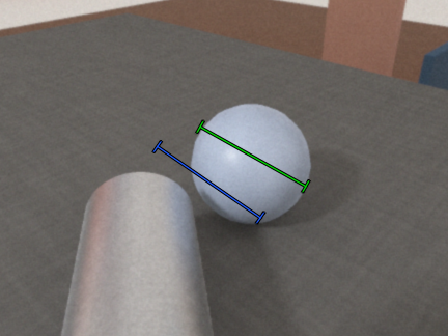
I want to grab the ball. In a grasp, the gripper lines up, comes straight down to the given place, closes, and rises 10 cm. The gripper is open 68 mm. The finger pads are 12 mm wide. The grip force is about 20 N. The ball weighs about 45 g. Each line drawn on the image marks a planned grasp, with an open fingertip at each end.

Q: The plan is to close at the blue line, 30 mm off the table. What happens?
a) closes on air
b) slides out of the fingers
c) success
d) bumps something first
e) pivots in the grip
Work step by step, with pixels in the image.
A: Open fingertips: (157, 146) and (260, 217)
Way in: clear.
The fingers overlap it by 12 mm from their tips.
They meet a corner or a slope.
That's too steep for friction to hold.
Answer: b
